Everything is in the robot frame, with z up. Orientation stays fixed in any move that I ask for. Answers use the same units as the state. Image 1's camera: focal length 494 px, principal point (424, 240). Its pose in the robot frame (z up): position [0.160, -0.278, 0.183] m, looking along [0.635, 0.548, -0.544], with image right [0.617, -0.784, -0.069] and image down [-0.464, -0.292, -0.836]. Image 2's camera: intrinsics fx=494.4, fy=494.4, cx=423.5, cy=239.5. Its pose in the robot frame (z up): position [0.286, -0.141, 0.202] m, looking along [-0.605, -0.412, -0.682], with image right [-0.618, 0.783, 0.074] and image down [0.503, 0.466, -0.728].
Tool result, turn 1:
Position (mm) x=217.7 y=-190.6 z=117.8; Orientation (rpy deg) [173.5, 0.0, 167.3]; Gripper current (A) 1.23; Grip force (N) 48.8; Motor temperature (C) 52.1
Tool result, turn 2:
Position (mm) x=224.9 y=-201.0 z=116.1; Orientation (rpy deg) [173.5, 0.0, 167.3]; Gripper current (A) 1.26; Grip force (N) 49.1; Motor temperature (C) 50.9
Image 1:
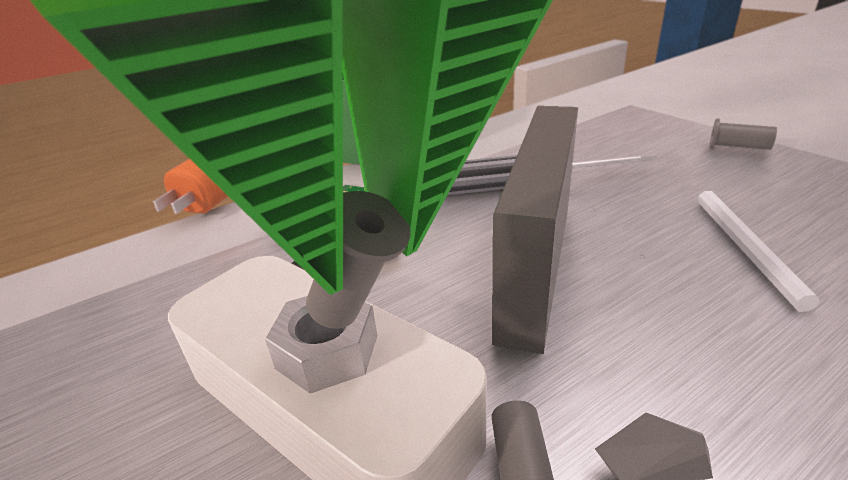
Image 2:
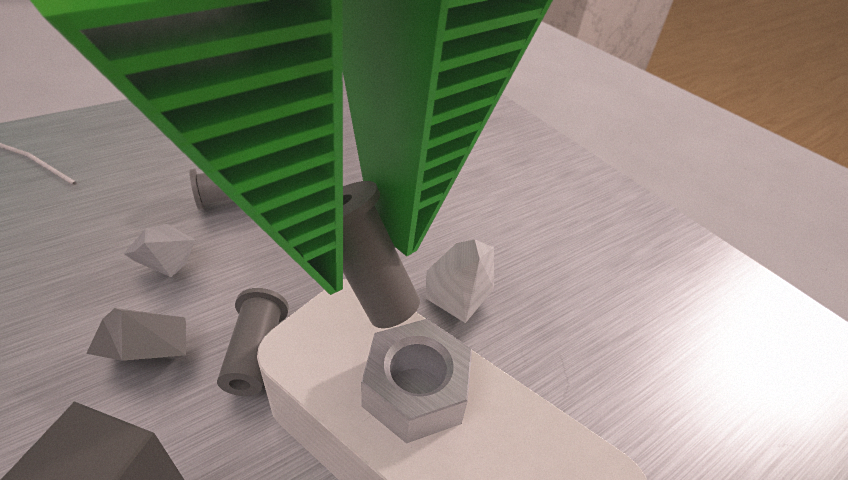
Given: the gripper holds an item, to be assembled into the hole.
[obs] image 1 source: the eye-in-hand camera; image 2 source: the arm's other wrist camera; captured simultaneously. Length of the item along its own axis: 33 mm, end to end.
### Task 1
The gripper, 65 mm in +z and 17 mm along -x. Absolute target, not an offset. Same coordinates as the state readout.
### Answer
x=207.9 y=-201.0 z=181.1
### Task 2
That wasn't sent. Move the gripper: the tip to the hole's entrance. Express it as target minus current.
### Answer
x=2.0 y=10.8 z=-12.7
